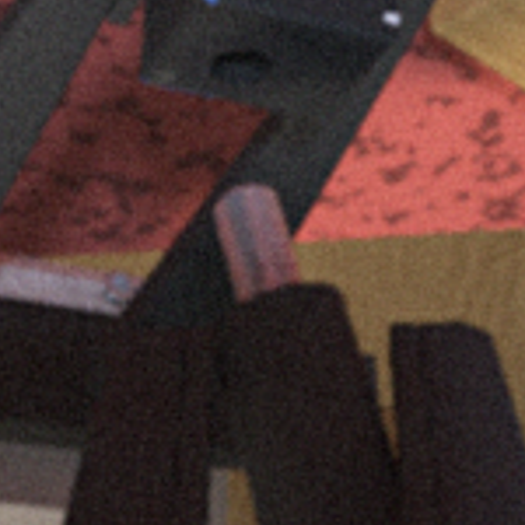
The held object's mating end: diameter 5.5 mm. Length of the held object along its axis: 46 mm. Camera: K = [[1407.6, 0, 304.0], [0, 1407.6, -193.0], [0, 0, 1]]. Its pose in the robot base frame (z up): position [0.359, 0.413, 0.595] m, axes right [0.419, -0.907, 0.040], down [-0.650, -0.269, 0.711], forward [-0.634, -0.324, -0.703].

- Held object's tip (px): (242, 196)
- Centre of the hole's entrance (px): (241, 67)
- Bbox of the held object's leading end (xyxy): [220, 183, 264, 208]
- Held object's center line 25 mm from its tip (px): (328, 494)
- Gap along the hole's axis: 12 mm
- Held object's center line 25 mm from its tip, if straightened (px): (238, 511)
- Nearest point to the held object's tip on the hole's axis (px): (239, 186)
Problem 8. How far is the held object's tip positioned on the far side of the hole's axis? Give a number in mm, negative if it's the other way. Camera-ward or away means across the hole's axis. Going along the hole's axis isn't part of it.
2
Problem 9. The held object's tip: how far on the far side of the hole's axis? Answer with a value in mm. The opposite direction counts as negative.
2
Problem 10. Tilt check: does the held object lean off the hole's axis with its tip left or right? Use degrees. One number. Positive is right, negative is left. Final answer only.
-15
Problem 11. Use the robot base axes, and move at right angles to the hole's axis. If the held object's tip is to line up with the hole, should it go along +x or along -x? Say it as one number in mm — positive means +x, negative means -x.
2
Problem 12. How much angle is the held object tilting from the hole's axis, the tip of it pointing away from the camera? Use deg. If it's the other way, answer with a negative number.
2
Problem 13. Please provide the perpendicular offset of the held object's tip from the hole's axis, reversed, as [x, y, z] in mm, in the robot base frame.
[1.6, 0.9, 0.1]
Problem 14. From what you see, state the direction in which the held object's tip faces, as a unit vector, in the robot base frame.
[-0.08, 0.23, -0.97]
